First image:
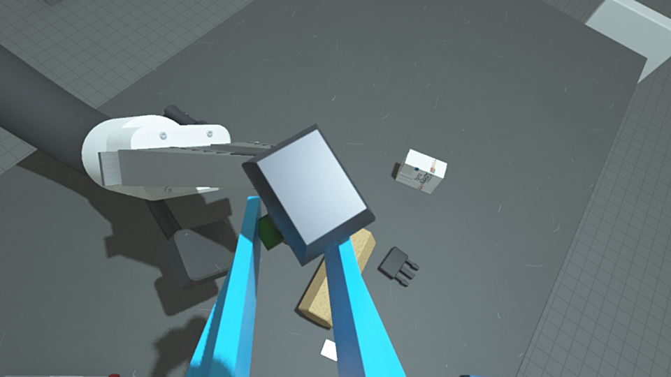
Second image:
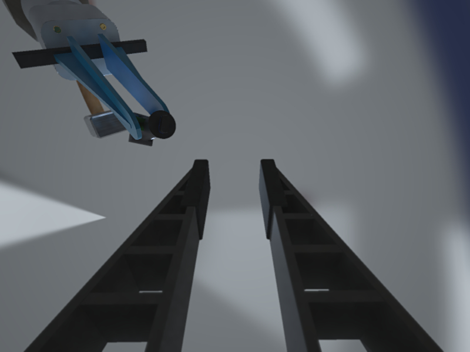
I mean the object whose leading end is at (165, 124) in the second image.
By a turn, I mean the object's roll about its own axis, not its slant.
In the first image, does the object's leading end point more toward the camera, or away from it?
away
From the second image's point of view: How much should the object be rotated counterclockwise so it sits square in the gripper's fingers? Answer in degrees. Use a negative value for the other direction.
32
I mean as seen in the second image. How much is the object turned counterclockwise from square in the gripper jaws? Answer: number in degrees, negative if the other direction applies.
-32
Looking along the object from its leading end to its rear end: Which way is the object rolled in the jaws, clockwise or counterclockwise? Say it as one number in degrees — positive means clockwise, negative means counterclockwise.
32
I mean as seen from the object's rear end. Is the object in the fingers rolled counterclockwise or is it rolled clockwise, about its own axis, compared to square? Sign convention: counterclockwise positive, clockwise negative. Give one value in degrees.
32
